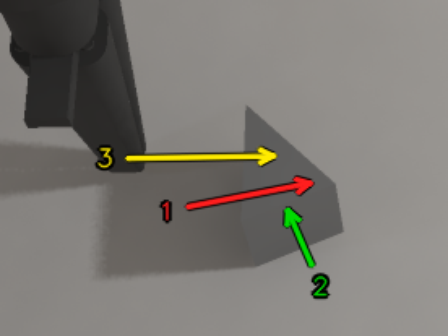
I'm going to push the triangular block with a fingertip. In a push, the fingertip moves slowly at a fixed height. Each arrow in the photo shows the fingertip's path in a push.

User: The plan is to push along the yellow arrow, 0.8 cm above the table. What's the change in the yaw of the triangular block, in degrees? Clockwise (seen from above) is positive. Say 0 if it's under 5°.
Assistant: 34
